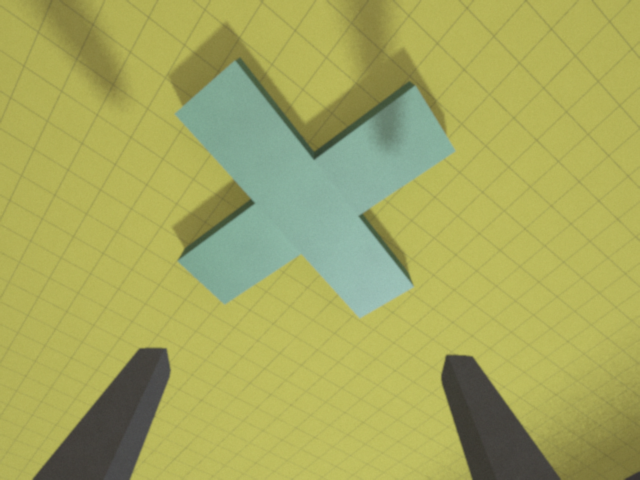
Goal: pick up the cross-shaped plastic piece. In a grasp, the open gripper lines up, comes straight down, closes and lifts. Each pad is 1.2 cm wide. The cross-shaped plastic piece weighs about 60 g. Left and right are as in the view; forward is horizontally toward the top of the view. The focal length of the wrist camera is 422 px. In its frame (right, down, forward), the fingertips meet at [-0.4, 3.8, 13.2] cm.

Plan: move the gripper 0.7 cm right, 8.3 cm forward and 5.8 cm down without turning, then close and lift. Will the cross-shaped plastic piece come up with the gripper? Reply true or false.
false
